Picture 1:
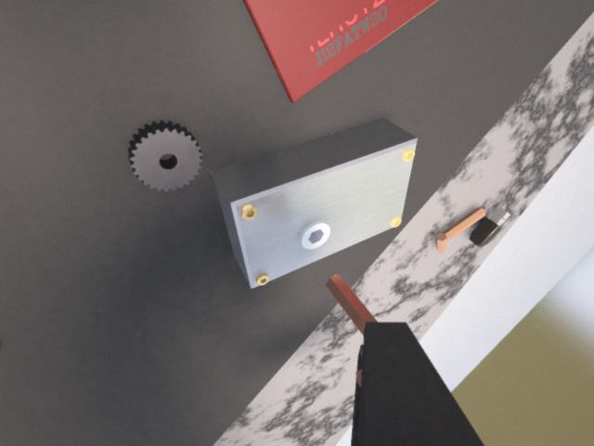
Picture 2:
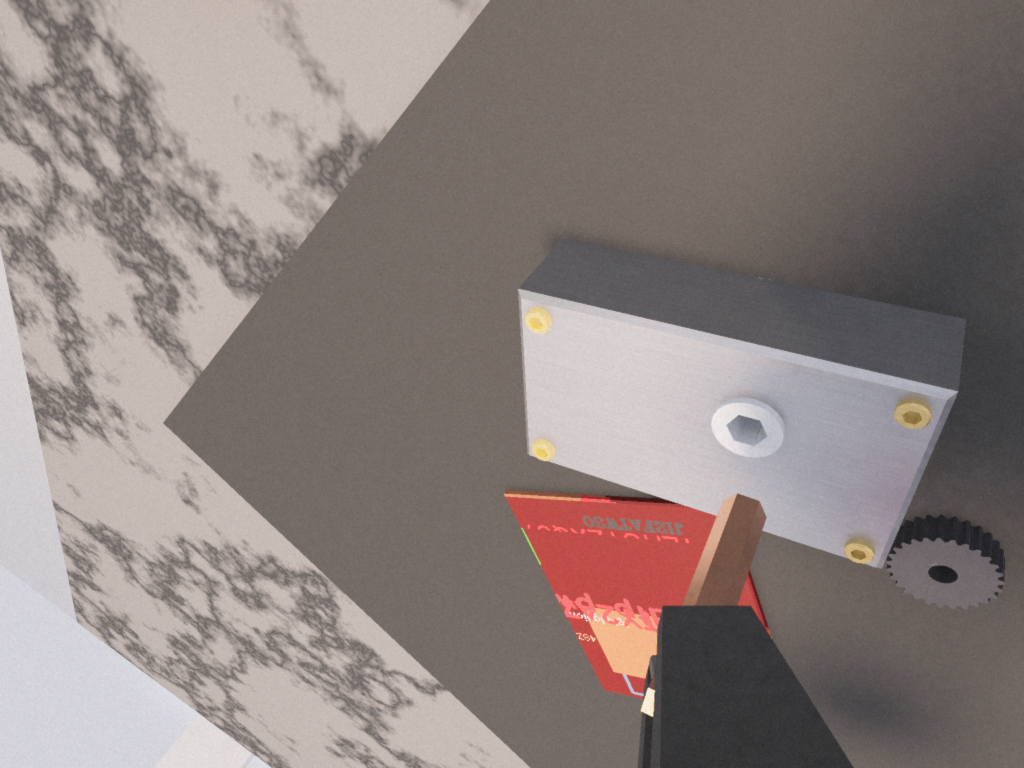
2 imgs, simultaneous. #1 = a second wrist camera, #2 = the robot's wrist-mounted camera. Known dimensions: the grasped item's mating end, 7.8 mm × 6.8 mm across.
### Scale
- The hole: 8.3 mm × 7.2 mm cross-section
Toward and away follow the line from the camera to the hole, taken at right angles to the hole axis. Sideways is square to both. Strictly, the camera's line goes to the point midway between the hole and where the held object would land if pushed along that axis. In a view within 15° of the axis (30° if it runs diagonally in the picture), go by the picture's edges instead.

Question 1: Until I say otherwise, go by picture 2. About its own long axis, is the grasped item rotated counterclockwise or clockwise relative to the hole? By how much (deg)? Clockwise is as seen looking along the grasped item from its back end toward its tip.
Clockwise, 3 deg

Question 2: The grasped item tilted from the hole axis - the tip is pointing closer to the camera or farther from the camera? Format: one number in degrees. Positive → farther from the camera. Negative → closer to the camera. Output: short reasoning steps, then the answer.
If it were straight, the grasped item would be seen about 48° from end-on
It's seen about 49° from end-on
Its back end leans 49 - 48 = 1° farther from the camera, so its tip points closer to the camera
Answer: -1

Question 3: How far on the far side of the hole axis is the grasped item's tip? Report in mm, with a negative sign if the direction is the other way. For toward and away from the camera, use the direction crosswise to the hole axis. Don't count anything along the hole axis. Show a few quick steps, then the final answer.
Picture 2: tip at [745, 507], hole at [746, 430]
Picture 1: tip at [333, 280], hole at [316, 236]
Let g be the gap along the axis, d the offset away from picture 2's camera, and s the offset to the right in picture 2
s ≈ 4.6 mm
In picture 2 it looks 12.8 mm out along the axis: 0.68 g + 0.73 d - 0.02 s = 12.8
In picture 1 it looks 17.6 mm out along the axis: 0.78 g - 0.53 d - 0.32 s = 17.6
Solving: g = 22.3 mm, d = -3.1 mm
Answer: -3.1

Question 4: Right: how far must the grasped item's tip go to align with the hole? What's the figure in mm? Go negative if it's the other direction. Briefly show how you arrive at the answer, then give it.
Tip at [745, 507], hole at [746, 430]
Gap along the axis ≈ 22.3 mm
Pushed straight in, it lands at [773, 427]
Its miss has a component of 24.2 px right
Scale that way ≈ 5.3 px/mm
Offset = 24.2 / 5.3 = 4.6 mm
Answer: -4.6
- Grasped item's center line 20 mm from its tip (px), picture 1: [363, 319]
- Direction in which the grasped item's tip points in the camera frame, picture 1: [-0.46, -0.57, 0.68]
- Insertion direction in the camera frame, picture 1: [-0.46, -0.58, 0.67]
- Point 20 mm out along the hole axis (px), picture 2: [719, 499]
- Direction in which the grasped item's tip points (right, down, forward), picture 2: [0.46, -0.61, 0.65]
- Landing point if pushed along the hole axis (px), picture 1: [306, 244]
